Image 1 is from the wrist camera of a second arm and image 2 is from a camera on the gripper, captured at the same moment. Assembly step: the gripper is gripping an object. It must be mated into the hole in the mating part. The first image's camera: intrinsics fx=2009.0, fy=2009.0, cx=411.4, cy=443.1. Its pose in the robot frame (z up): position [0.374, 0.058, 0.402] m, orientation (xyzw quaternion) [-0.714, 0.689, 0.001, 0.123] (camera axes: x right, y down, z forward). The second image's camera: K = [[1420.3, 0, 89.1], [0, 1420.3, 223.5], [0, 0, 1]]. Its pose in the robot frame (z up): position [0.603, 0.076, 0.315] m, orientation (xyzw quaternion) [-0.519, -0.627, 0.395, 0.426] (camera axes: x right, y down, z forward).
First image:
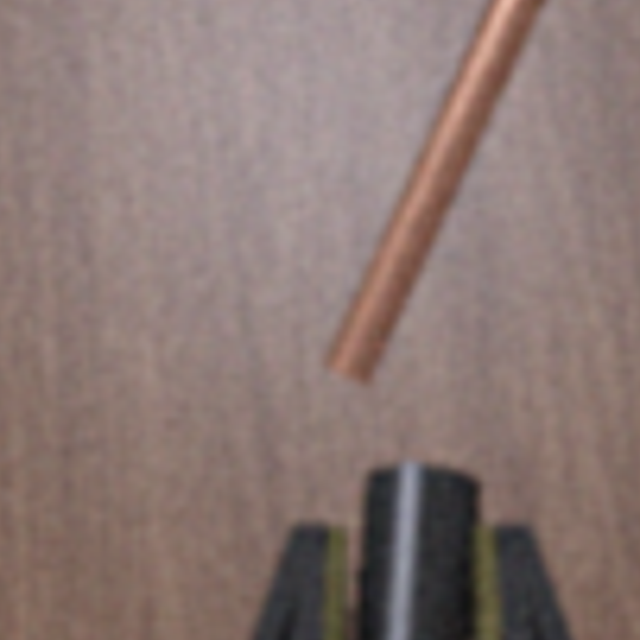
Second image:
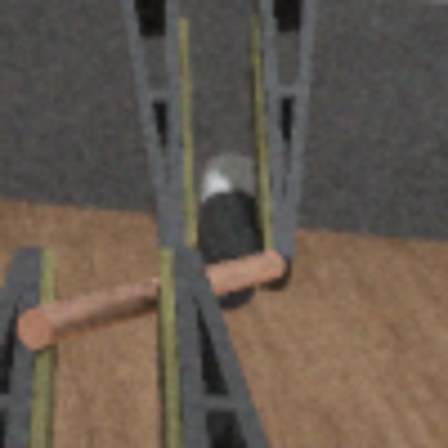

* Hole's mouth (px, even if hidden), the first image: (423, 482)
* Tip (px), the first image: (345, 375)
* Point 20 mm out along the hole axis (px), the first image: (439, 262)
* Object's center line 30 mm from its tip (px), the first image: (500, 37)
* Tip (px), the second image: (270, 265)
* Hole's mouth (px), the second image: (225, 282)
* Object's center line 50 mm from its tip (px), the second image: (116, 306)
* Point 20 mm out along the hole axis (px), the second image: (221, 352)
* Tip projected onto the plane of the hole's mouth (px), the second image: (270, 244)
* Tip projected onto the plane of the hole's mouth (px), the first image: (338, 451)

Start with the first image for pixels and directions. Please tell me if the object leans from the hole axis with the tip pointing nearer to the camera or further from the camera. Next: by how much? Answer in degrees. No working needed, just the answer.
Further, 23 deg

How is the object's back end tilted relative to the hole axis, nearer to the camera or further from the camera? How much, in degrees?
Nearer, 23 deg

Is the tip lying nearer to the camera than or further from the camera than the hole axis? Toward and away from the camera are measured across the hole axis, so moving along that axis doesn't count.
Nearer

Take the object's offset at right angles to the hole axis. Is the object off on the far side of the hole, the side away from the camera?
No

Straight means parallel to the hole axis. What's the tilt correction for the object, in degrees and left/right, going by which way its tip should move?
20° right
